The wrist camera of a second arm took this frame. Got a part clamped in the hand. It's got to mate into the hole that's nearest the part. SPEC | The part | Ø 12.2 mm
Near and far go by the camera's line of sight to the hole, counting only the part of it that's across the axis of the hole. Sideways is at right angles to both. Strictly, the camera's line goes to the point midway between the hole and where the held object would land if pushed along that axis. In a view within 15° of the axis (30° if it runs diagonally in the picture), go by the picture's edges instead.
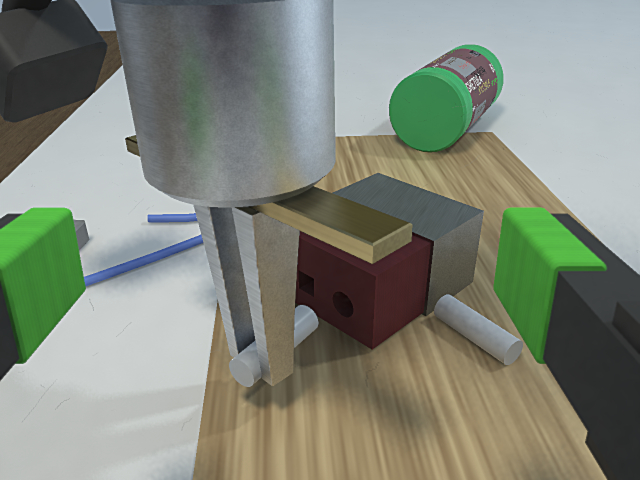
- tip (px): (306, 317)
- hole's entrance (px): (342, 304)
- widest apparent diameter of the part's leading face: 29 px
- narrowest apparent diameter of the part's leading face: 18 px
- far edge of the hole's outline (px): (335, 308)
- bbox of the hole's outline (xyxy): [332, 291, 353, 317]
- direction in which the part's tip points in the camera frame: [0.57, -0.41, 0.71]
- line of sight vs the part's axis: 50°
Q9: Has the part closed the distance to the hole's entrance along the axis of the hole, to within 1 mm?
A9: no
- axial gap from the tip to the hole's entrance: 20.4 mm
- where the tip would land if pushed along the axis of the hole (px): (339, 297)
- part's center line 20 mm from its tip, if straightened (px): (270, 339)
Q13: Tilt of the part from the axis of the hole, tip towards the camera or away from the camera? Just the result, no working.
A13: away
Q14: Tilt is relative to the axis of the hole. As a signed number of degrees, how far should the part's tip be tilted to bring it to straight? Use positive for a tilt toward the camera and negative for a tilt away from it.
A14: +7°
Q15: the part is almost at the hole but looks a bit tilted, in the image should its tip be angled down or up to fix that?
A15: its tip should be angled down.
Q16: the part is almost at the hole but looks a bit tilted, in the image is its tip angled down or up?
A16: its tip is angled up.
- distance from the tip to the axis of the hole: 3.4 mm
